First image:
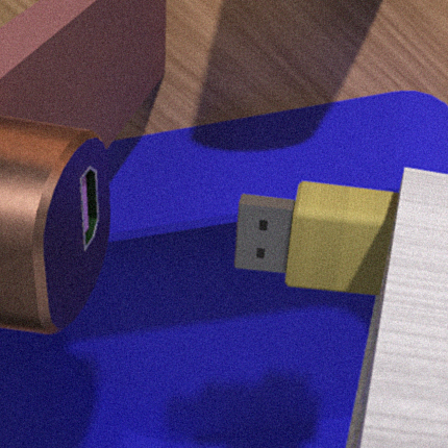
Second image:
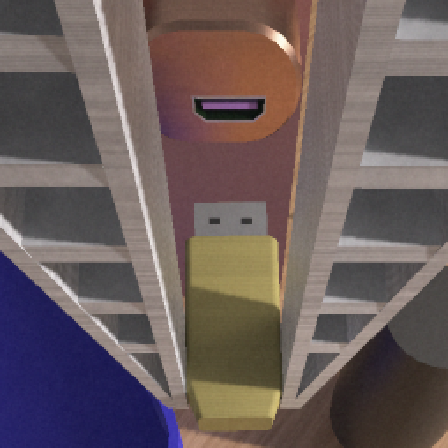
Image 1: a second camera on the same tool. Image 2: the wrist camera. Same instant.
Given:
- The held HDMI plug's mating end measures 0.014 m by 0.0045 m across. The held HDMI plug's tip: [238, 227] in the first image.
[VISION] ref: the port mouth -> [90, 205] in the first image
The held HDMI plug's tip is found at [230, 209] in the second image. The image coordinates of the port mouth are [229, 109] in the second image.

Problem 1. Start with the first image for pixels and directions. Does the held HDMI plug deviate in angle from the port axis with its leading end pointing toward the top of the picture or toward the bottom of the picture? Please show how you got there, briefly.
Leading end at [238, 227]
20 mm back along its center line: [355, 240]
If it were straight, that would be at [354, 246]
The difference has a component of 5.4 px toward the top of the picture
At about 5.89 px/mm, that's 5.4 / 5.89 = 0.9 mm
Its rear end leans asin(0.9 / 20) = 3° that way, so its leading end points toward the bottom of the picture
Answer: Down

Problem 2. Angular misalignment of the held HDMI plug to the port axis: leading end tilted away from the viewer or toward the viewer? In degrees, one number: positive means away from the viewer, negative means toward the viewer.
-2

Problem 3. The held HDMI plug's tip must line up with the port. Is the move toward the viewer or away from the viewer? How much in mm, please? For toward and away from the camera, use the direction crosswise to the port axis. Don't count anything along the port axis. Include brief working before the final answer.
The first image: leading end at [238, 227], port at [90, 205]
The second image: leading end at [230, 209], port at [229, 109]
Let g be the gap along the axis, d the offset away from the first image's camera, and s the offset downward in the first image
s ≈ -0.1 mm
In the first image it looks 23.2 mm out along the axis: 0.94 g + 0.33 d = 23.2
In the second image it looks 0.0 mm across the axis (right is positive): -0.66 d - 0.75 s = 0.0
Solving: g = 24.6 mm, d = 0.1 mm
Answer: Toward, 0.1 mm

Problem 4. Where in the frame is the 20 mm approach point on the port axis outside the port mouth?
[211, 224]

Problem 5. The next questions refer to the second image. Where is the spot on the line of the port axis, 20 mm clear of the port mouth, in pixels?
[230, 189]

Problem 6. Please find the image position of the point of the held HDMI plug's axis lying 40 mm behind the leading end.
[234, 400]

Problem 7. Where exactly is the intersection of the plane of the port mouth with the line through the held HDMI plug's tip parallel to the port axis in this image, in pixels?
[229, 110]

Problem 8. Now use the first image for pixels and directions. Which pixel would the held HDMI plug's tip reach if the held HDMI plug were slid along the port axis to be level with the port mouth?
[90, 204]

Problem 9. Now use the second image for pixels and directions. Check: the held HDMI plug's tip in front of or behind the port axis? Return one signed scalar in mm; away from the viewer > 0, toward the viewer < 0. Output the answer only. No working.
0.2
